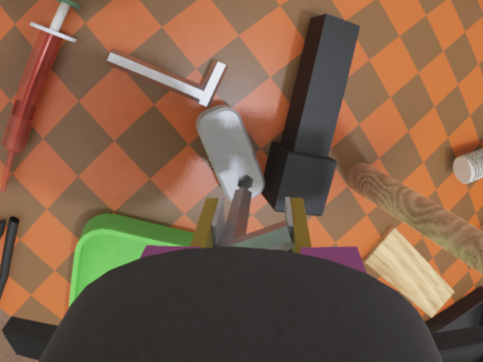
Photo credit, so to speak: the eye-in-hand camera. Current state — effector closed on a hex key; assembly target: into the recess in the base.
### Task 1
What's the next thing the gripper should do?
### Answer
Swing the hex key's rear end 16.7° to the right and 2.1° toward the bottom of the picture, pivoting on its tip. Move the hex key 7.3 mm to the right and 4.0 mm toward the bottom of the picture. Then slide it straight in.
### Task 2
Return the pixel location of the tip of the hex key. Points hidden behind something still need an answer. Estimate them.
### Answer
(243, 195)
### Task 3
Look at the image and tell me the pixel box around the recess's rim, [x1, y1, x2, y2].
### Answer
[237, 174, 253, 190]
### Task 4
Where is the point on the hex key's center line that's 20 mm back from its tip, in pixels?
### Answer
(239, 213)
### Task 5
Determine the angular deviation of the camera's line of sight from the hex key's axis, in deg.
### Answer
19.4
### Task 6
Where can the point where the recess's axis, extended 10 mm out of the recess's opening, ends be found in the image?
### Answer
(250, 189)
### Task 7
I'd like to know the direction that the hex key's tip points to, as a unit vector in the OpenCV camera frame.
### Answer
[0.00, -0.29, 0.96]
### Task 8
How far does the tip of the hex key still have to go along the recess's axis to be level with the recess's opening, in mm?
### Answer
27.2 mm
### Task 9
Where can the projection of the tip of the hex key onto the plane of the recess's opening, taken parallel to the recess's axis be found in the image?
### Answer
(230, 176)
